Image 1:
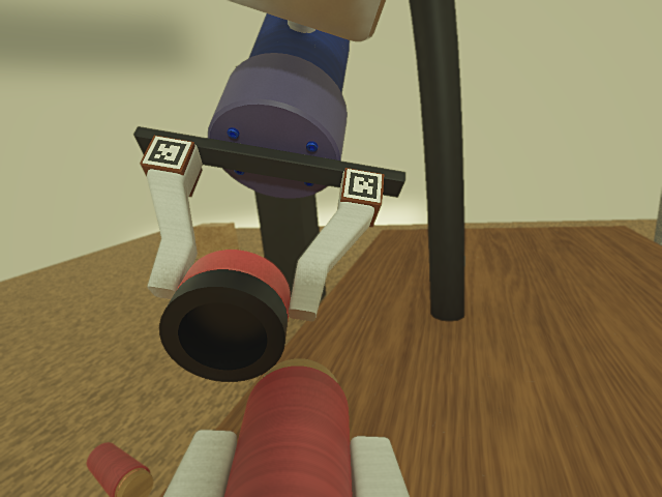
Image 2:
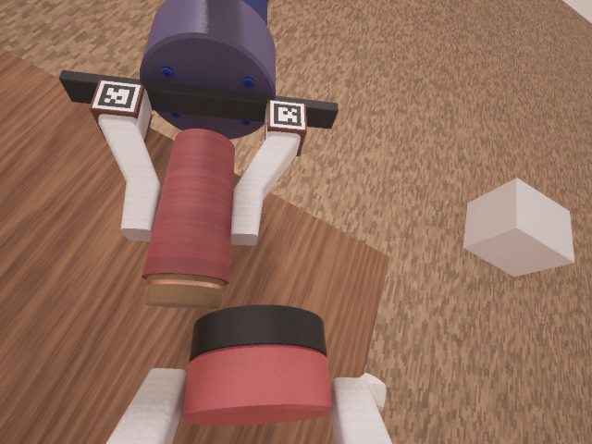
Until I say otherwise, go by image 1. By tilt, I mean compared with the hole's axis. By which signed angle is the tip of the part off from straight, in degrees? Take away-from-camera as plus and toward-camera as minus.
+16.5°

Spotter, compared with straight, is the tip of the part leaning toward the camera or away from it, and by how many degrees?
Away from the camera, 16.5°

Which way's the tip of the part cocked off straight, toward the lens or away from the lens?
Away

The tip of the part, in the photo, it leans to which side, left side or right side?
right

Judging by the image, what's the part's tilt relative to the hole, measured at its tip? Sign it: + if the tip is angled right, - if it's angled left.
3.7°

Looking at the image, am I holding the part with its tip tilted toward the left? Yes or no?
No

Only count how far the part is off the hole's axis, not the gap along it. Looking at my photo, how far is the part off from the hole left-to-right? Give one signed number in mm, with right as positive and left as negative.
+26.7 mm

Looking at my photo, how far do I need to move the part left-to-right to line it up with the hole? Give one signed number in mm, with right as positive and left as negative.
-26.7 mm

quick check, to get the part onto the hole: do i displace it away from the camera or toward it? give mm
toward the camera, 7.8 mm

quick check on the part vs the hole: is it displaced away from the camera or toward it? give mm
away from the camera, 7.8 mm
